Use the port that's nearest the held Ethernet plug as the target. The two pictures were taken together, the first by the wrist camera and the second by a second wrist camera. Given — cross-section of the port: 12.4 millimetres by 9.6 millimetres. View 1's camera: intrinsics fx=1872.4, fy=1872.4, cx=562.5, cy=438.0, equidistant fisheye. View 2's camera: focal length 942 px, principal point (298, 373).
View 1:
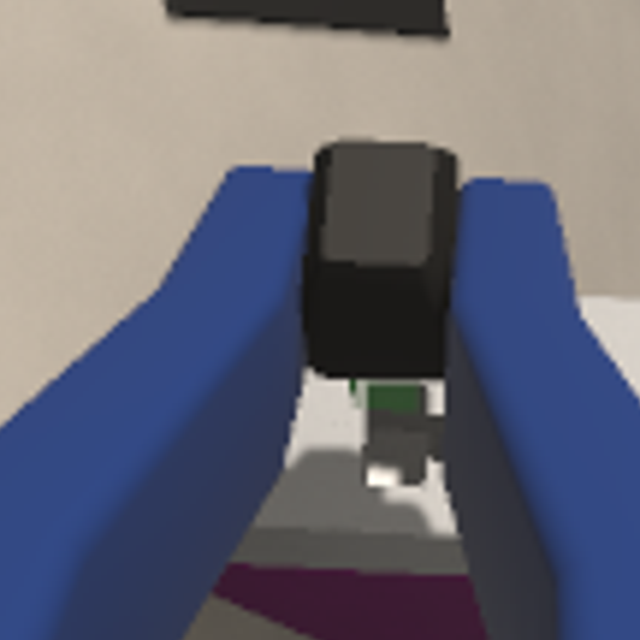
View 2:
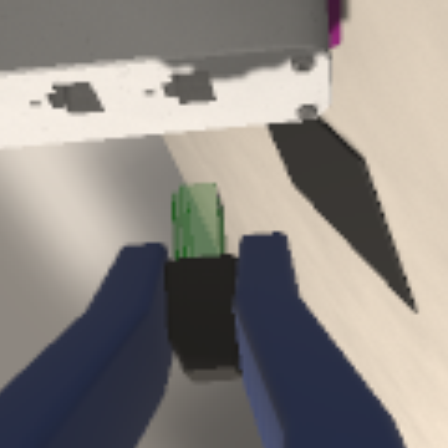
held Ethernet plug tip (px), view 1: (388, 359)
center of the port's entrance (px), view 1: (395, 434)
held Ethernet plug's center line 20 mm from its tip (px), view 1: (383, 276)
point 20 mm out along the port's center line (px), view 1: (391, 367)
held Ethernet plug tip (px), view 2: (202, 194)
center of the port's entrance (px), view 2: (193, 87)
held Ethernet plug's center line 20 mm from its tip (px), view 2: (208, 295)
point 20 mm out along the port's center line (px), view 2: (199, 184)
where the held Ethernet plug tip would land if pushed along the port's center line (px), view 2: (195, 88)
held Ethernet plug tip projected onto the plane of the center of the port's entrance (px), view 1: (392, 433)
